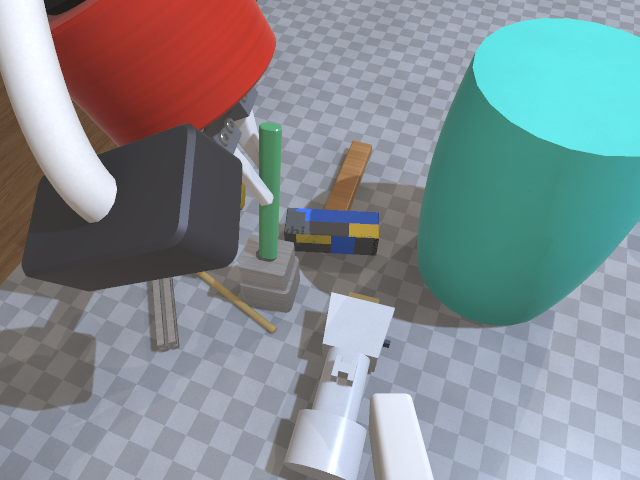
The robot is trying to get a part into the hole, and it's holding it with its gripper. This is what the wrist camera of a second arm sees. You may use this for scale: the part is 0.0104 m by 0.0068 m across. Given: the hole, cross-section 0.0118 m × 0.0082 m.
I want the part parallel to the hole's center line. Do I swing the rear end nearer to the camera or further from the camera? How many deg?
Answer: Nearer, 13°

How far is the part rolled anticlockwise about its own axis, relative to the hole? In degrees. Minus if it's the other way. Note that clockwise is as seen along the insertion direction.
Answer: 4

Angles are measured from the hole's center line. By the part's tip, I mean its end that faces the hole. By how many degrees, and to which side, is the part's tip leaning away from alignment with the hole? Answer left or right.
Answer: 8 degrees, left

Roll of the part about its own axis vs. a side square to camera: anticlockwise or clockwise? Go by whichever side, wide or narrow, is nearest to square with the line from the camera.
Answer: Clockwise
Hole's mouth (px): (266, 254)
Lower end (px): (268, 255)
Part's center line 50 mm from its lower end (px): (269, 178)
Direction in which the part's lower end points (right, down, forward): [-0.09, 0.76, 0.65]

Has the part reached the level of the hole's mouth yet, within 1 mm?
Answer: Yes
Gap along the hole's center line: 0.9 mm
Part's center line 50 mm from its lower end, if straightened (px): (258, 195)
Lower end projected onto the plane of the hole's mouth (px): (268, 256)
